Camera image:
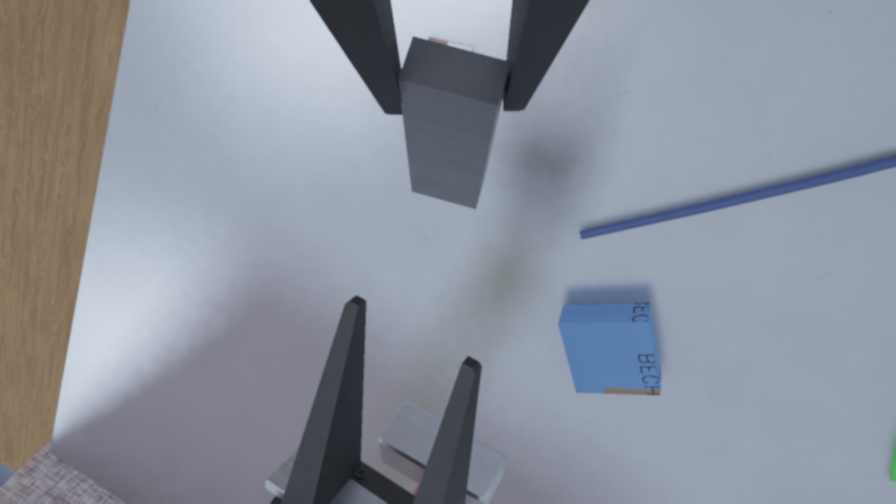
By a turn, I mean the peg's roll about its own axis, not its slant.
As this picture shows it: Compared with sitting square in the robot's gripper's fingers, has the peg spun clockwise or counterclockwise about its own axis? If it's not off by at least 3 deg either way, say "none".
Clockwise
